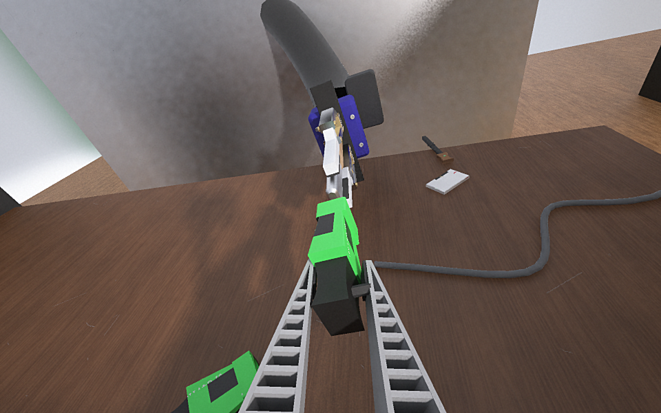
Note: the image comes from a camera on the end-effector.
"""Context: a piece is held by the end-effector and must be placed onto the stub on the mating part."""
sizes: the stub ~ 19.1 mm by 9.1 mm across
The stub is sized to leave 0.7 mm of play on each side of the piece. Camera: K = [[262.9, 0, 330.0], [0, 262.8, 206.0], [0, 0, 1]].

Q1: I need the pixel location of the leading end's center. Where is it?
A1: (338, 217)
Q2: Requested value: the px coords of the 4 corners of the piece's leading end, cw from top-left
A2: (316, 203), (345, 195), (358, 229), (331, 236)
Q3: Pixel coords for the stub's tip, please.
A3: (334, 200)
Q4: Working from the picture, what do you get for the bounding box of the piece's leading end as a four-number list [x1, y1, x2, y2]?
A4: [316, 195, 358, 236]
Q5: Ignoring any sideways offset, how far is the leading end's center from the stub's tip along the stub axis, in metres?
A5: 0.028 m
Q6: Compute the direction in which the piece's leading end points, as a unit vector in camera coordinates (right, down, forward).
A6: [0.02, -0.59, 0.81]
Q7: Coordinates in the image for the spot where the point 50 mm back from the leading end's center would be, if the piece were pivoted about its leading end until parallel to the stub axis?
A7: (338, 283)
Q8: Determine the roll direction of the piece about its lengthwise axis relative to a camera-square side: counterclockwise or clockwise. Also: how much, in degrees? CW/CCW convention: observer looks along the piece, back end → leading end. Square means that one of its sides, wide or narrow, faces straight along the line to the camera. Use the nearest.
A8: Counterclockwise, 18°
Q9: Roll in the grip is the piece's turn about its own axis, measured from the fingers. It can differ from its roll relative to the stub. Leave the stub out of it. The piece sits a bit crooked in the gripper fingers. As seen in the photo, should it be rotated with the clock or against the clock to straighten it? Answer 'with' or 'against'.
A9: with
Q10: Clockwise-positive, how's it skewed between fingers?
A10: -21°
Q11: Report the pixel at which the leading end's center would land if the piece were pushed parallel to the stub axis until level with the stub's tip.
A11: (337, 192)
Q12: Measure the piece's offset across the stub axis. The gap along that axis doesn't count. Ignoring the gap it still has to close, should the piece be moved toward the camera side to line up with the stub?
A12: No
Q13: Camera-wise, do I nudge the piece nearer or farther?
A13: farther
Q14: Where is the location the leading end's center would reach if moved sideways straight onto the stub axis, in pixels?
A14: (334, 225)
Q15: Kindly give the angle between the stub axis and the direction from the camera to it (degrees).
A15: 35°
